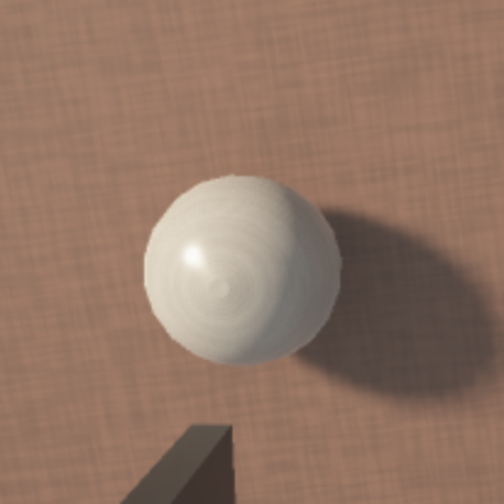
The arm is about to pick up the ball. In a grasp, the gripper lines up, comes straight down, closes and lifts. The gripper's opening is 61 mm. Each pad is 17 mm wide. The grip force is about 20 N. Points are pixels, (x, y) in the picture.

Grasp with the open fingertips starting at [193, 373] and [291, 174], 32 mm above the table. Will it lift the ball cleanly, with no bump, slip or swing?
Yes
